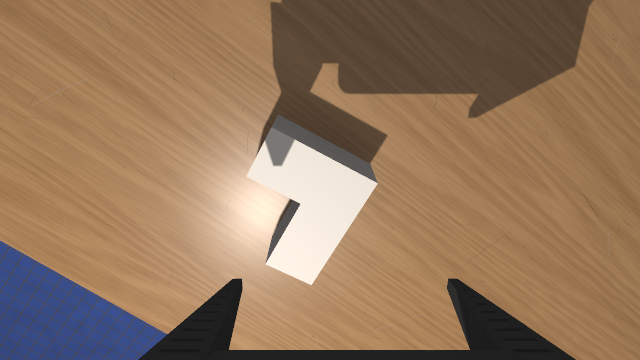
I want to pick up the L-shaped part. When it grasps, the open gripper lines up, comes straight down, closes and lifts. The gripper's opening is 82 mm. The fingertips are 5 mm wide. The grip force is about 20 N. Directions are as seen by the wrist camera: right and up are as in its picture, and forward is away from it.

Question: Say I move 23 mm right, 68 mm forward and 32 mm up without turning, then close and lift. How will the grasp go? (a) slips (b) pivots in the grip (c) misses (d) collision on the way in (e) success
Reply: d

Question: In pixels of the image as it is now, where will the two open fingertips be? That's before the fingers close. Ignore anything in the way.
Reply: (305, 195) and (447, 195)

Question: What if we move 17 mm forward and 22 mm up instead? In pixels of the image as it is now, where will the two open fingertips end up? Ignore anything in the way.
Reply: (250, 224) and (434, 224)

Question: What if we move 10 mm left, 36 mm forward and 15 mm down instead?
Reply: (238, 294) and (403, 294)
